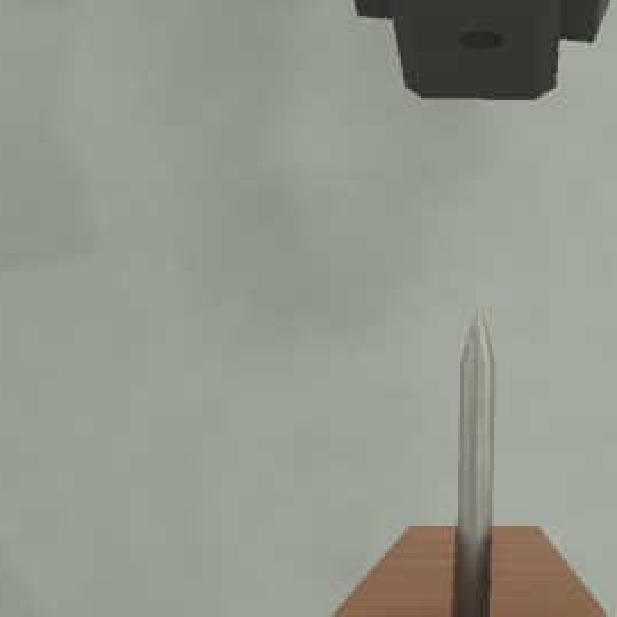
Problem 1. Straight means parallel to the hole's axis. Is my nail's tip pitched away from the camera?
No.

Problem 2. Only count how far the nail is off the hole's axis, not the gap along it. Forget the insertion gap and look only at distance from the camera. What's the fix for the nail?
Move it toward the camera.

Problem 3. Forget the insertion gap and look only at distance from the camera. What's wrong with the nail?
Too far from the camera.

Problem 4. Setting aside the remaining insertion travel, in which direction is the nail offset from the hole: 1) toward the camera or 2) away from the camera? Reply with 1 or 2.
2
